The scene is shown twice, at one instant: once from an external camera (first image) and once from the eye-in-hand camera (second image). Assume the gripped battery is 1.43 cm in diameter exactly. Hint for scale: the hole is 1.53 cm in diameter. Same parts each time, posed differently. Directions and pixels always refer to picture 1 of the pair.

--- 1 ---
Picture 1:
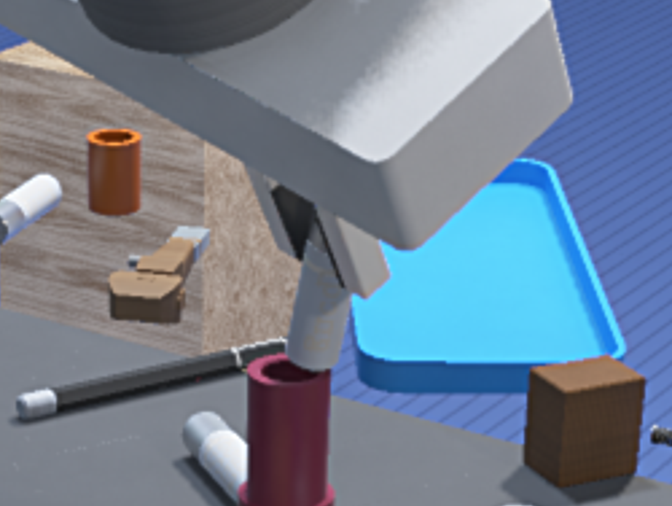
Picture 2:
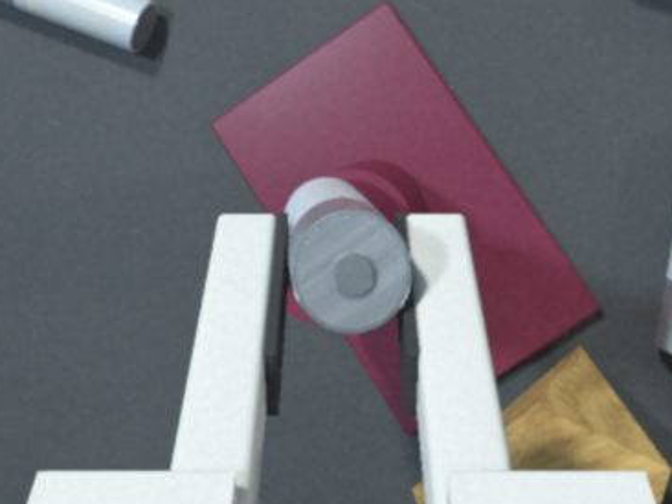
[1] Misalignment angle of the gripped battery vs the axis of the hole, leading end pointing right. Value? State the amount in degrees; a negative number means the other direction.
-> -9

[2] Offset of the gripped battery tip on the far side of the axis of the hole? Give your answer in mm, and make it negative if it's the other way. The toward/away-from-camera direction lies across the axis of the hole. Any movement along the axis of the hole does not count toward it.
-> 3.9

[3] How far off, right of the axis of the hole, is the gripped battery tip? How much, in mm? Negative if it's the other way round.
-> 5.5

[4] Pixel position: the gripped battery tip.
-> [311, 355]

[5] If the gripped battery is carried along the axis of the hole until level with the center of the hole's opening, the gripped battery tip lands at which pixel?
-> [311, 364]

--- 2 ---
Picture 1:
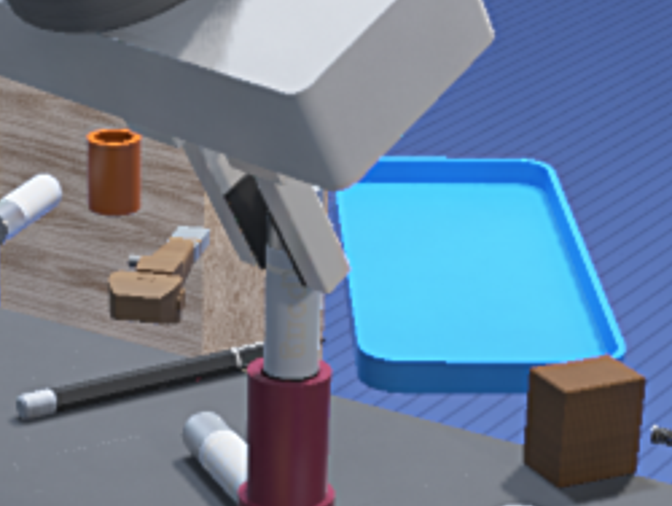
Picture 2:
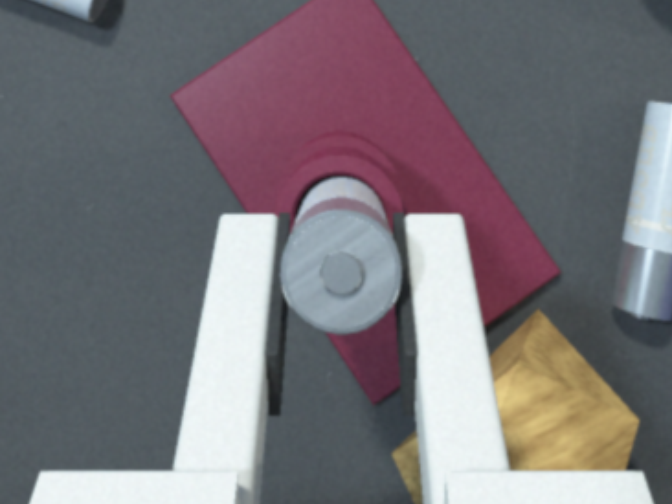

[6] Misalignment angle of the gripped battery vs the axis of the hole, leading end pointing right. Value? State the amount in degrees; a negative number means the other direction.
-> 0

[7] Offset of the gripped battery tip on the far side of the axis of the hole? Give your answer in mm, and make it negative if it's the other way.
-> -0.3

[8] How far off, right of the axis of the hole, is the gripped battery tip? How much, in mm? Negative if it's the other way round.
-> 0.3

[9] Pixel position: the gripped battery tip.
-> [290, 369]

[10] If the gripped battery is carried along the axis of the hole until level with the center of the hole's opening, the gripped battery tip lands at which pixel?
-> [290, 370]

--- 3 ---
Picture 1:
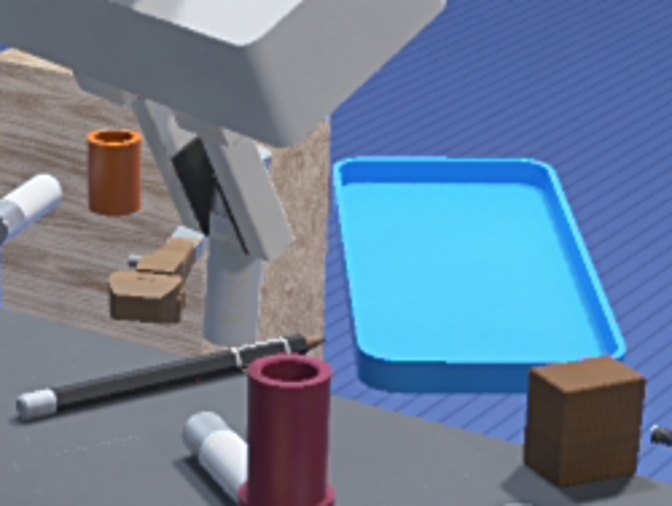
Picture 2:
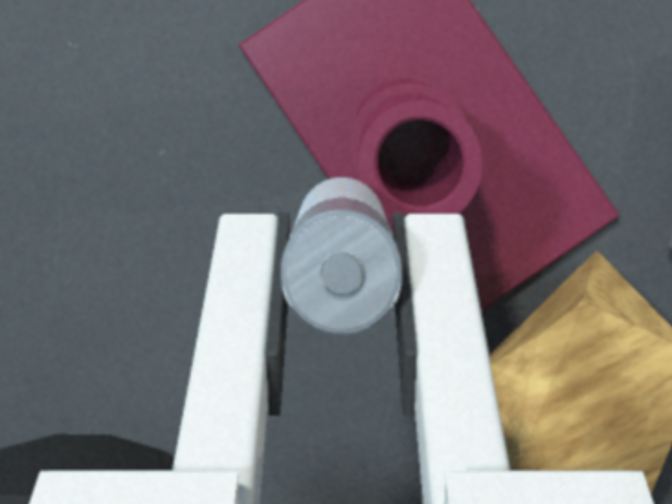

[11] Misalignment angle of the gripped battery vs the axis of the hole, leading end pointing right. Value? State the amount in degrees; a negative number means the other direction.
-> -3

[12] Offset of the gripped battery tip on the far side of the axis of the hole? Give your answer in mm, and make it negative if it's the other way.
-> 4.0

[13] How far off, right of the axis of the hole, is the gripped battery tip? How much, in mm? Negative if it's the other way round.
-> -15.8

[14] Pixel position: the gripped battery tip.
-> [229, 337]

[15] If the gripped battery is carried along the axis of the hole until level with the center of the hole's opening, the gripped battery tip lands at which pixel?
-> [229, 362]
